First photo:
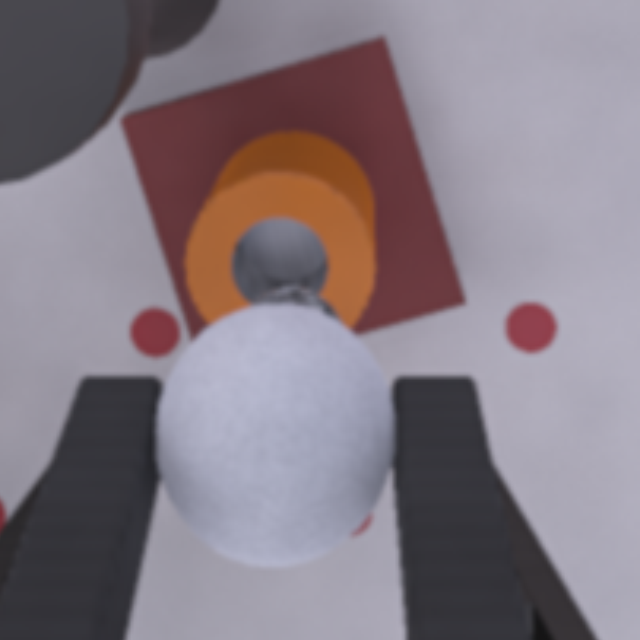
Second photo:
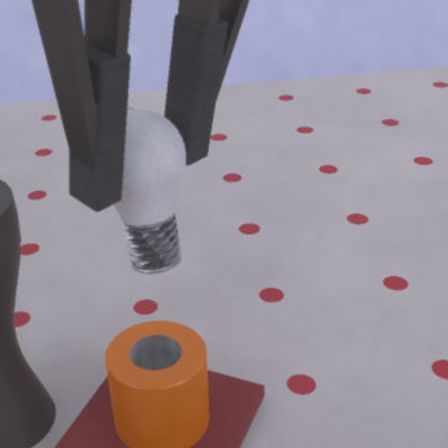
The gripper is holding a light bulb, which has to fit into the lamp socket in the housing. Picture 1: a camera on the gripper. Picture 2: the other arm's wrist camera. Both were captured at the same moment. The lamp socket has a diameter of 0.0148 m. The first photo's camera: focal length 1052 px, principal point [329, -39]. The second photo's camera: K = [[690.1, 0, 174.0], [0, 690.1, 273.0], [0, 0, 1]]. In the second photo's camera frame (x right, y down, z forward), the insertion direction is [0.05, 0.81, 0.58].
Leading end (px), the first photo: [291, 342]
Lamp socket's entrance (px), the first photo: [279, 266]
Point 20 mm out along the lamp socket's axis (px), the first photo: [266, 320]
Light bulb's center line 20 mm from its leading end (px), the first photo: [281, 397]
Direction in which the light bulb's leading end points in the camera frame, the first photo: [0.02, 0.07, 1.00]
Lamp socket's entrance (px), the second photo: [155, 352]
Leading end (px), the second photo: [156, 261]
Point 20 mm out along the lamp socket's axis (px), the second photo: [150, 295]
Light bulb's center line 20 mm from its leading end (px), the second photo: [144, 191]
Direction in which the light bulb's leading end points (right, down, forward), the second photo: [0.14, 0.86, 0.48]
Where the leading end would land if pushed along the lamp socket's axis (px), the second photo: [163, 343]
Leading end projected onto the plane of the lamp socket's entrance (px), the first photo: [305, 261]
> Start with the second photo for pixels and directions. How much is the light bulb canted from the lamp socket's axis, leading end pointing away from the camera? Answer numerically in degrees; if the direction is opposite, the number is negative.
-7
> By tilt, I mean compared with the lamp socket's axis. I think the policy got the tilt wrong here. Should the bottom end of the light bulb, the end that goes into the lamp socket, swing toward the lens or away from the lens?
away
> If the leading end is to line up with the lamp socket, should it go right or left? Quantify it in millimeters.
2 mm left
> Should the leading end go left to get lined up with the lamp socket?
Yes
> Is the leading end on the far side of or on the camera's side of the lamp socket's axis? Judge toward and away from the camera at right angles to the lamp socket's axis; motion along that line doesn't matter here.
Far side
